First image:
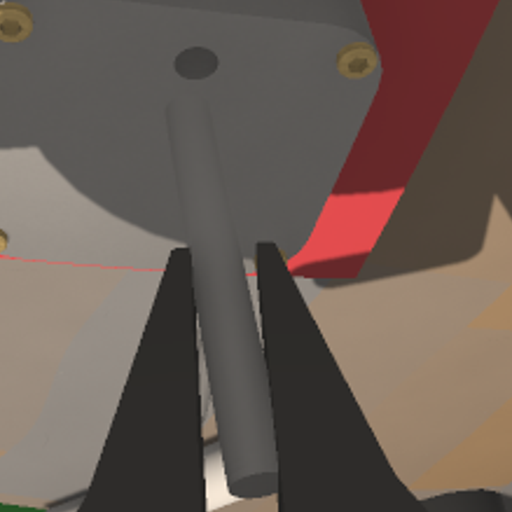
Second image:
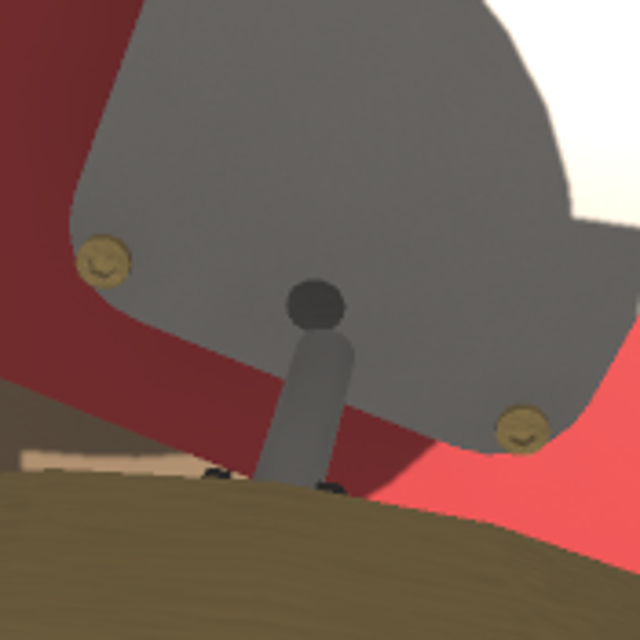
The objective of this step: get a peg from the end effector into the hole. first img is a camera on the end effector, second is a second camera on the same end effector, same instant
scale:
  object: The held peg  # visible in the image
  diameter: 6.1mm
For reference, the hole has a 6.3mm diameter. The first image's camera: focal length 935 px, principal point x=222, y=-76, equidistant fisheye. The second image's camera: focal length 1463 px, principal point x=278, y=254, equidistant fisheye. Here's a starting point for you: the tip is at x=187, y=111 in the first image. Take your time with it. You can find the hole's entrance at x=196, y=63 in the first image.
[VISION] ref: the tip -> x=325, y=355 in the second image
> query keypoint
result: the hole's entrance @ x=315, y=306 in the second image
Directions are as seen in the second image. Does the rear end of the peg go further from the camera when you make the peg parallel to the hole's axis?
no
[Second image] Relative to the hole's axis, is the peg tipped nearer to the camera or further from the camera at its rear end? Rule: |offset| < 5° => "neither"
neither
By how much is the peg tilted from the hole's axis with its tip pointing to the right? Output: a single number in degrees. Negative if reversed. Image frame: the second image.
3
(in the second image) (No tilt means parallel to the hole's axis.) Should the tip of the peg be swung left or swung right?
It should be swung left.
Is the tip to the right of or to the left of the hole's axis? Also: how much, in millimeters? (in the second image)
1.9 mm right
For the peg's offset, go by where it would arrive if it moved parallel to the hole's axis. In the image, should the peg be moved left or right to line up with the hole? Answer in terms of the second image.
Left
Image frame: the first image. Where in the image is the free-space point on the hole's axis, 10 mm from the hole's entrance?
x=202, y=113
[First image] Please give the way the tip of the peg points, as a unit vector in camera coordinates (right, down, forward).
[-0.15, -0.52, 0.84]
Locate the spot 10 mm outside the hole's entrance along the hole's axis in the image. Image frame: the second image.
x=306, y=348
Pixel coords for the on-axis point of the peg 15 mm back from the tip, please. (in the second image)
x=302, y=433
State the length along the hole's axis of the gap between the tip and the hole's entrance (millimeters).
9.8
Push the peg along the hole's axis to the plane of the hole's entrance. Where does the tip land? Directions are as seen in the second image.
x=332, y=313
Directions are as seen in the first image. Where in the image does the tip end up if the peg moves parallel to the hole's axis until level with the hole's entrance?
x=182, y=62
